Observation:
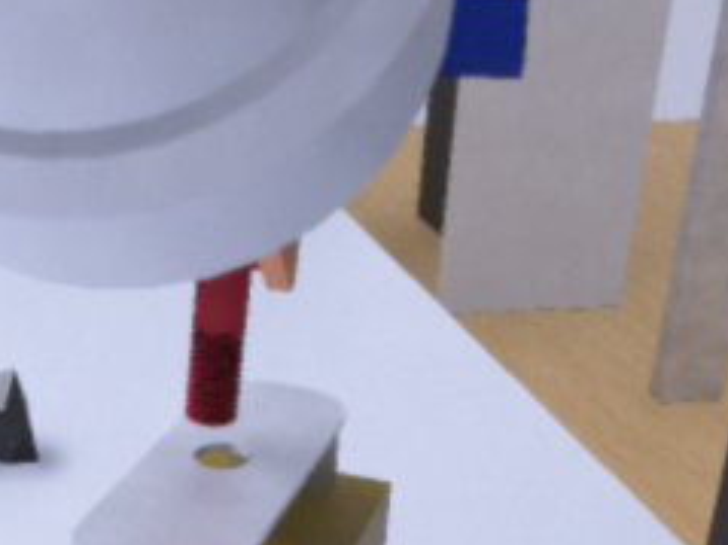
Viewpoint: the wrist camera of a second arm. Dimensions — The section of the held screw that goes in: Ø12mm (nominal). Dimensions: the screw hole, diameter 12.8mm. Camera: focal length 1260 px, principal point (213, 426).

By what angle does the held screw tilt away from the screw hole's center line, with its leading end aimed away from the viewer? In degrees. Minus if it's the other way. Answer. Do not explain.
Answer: 0
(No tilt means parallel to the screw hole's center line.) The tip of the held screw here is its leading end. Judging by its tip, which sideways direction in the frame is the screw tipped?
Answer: Left
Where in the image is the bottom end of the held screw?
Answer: (210, 416)
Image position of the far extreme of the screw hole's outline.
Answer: (222, 443)
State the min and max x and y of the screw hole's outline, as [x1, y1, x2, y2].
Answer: [193, 443, 251, 469]
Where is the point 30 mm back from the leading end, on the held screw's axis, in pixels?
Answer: (222, 287)
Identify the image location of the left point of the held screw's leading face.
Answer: (184, 414)
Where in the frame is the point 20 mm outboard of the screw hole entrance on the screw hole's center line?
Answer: (224, 373)
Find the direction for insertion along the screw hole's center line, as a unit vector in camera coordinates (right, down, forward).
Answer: [-0.02, 0.90, 0.43]
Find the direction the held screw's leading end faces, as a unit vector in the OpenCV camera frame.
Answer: [-0.08, 0.90, 0.43]
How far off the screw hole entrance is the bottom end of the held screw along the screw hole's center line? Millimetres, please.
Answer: 8.8 mm
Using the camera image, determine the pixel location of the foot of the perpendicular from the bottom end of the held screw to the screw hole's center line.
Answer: (223, 420)
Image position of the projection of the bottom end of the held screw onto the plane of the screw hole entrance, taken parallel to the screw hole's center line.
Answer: (209, 451)
